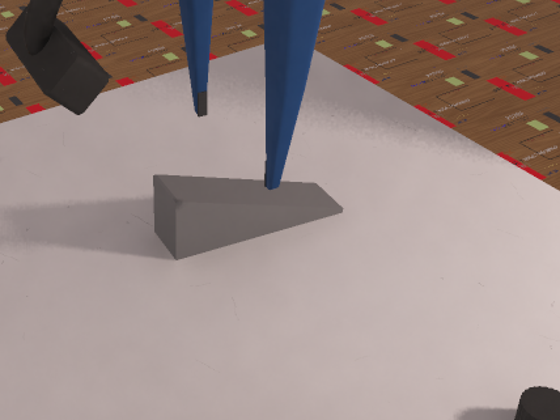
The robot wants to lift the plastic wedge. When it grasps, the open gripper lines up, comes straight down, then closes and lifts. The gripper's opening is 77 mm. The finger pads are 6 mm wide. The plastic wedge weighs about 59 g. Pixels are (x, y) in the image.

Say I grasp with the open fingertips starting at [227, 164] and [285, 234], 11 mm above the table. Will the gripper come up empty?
No
